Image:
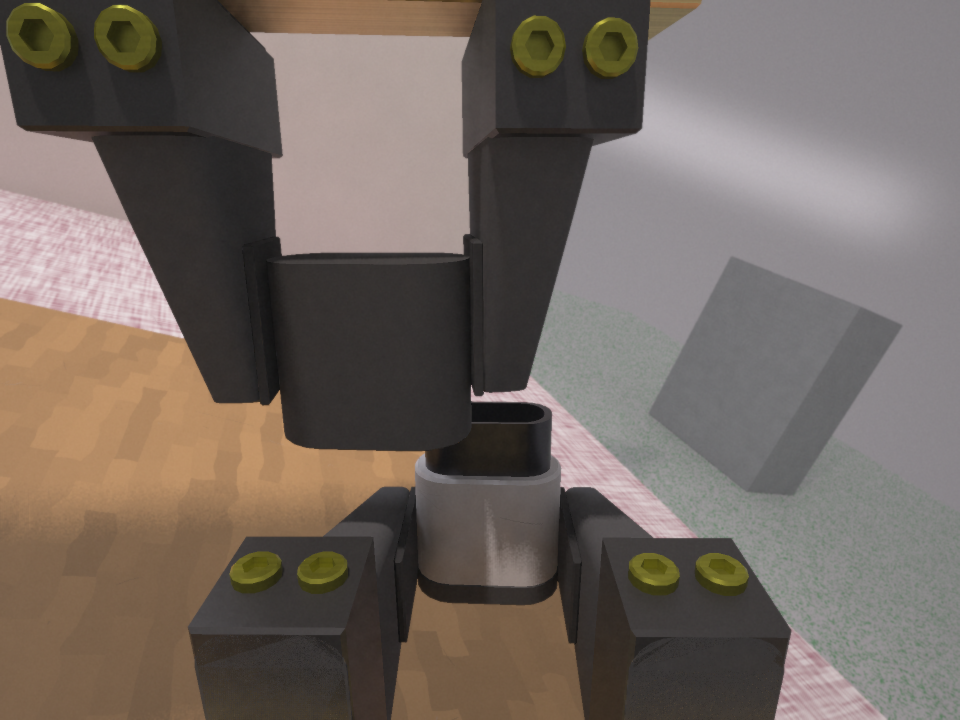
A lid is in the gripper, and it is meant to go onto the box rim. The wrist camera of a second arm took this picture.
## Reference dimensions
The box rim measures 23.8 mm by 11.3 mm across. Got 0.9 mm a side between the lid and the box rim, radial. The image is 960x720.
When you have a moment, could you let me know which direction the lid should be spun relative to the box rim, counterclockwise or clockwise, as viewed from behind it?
Counterclockwise
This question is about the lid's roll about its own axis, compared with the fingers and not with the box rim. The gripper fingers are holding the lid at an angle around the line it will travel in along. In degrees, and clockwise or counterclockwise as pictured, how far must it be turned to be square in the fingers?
10.5 degrees, counterclockwise
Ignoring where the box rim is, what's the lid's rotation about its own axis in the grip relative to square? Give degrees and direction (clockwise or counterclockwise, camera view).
10.5° clockwise
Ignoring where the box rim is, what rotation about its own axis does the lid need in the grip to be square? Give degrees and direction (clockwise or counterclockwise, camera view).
10.5° counterclockwise
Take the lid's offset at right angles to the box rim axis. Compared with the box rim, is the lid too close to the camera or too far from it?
Too close
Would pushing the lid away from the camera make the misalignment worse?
No
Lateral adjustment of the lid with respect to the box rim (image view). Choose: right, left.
Right
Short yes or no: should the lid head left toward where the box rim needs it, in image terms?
No
